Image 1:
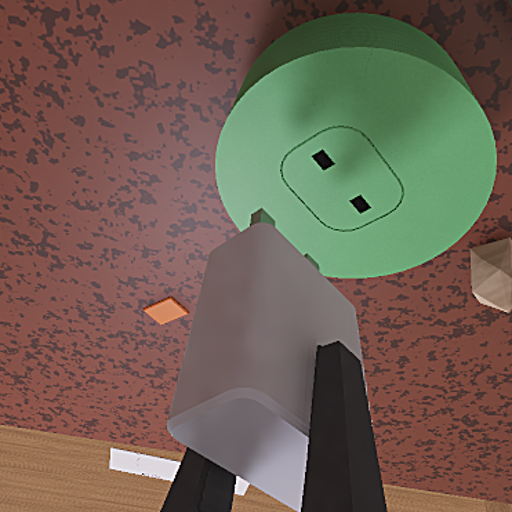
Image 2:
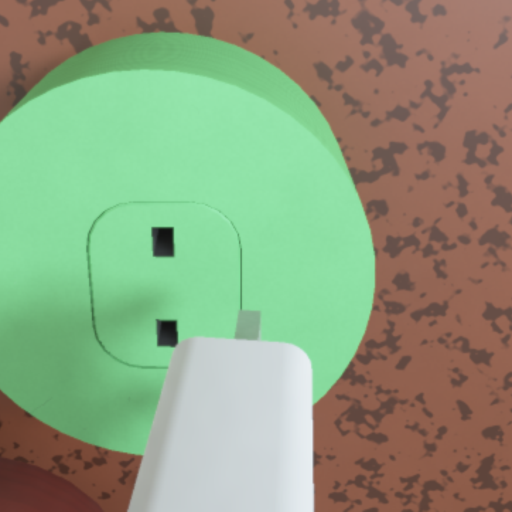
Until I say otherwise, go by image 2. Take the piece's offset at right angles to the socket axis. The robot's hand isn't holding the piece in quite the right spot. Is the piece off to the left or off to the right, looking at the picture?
It's off to the right.
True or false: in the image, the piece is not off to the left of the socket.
True
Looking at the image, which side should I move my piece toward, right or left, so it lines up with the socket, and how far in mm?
Left, 17.8 mm
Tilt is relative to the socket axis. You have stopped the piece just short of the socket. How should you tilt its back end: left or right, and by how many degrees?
Right, 5°
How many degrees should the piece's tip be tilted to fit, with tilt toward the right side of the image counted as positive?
-5°
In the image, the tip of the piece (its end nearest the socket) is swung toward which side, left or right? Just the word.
right
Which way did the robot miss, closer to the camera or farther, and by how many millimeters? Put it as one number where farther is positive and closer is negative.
+3.4 mm
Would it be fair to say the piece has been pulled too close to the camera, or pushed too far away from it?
pushed
